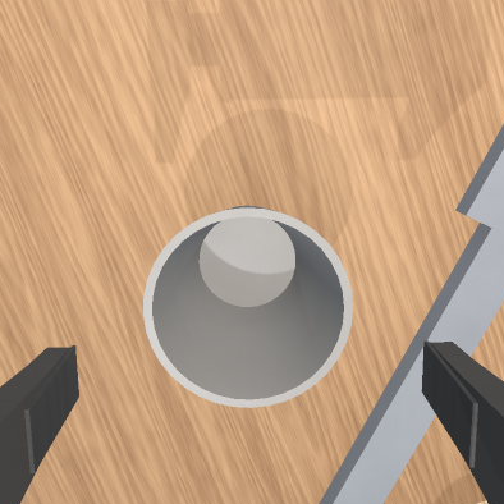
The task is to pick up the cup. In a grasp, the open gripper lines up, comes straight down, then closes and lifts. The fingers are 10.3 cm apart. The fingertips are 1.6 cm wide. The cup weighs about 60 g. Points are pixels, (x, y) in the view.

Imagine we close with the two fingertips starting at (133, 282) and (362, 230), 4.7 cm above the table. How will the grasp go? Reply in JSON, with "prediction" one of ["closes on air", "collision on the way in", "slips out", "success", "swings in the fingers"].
{"prediction": "success"}
